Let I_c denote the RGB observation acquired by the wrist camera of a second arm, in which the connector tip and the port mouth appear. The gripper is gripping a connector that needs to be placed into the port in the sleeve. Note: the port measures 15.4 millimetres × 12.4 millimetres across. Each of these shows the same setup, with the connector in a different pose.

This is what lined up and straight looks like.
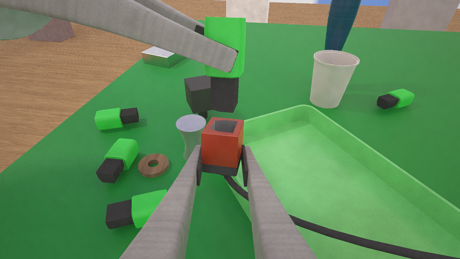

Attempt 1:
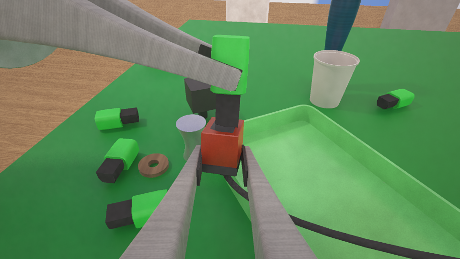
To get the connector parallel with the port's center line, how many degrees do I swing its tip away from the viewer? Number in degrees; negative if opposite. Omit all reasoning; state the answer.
+0.7
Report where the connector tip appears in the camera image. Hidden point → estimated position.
[227, 121]
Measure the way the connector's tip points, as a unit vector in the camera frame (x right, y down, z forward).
[-0.05, 0.91, 0.41]
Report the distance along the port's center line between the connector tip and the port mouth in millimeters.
2.5 mm

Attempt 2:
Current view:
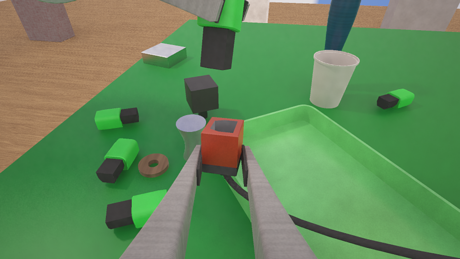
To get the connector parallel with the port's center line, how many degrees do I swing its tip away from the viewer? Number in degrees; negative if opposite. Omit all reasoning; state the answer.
+6.5
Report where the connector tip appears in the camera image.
[215, 68]
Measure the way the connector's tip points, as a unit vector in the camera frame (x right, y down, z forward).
[-0.12, 0.94, 0.31]
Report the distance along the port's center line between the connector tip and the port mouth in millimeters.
30.0 mm

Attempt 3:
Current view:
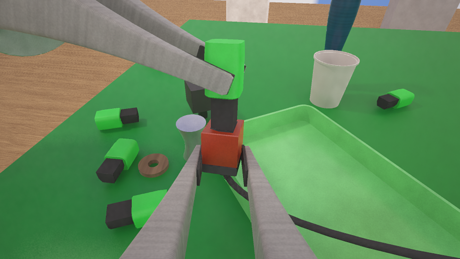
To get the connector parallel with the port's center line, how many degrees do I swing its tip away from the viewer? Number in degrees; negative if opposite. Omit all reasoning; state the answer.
-0.4
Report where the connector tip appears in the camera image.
[224, 124]
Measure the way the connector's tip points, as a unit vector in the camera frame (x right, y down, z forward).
[-0.02, 0.90, 0.43]
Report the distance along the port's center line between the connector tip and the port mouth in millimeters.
0.6 mm

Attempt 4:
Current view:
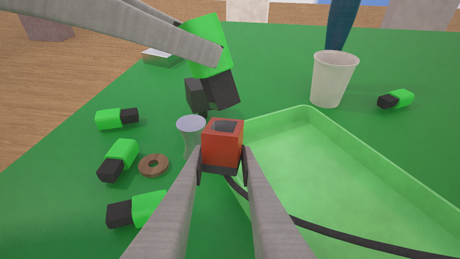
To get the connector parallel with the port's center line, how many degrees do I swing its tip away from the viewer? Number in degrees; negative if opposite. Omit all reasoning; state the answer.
+4.2
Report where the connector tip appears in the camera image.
[224, 105]
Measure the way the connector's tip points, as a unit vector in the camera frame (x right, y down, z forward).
[0.31, 0.89, 0.34]
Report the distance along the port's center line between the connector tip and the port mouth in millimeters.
11.1 mm

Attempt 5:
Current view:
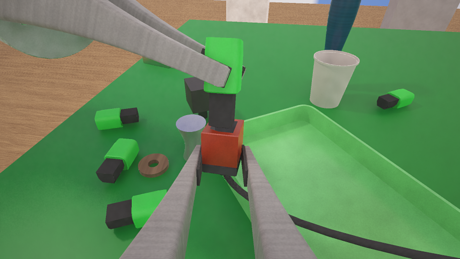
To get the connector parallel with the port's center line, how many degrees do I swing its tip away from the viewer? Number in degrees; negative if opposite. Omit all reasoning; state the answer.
+9.1
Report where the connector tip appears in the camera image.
[221, 124]
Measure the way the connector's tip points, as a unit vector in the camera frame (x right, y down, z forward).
[-0.05, 0.96, 0.27]
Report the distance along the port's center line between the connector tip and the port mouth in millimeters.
1.3 mm

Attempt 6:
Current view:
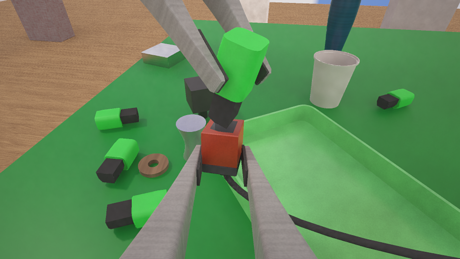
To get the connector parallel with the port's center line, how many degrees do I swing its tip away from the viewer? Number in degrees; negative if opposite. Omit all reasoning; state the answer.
-16.8
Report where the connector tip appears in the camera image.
[222, 116]
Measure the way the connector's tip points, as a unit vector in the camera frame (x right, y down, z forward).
[-0.26, 0.72, 0.64]
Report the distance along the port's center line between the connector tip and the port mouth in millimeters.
5.8 mm

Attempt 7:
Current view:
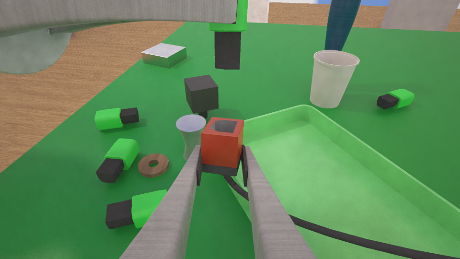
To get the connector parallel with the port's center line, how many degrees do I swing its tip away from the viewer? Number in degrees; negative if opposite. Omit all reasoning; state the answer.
-4.4
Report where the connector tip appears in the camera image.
[226, 65]
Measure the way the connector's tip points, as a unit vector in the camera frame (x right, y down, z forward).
[-0.02, 0.87, 0.49]
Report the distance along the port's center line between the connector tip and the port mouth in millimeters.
29.9 mm
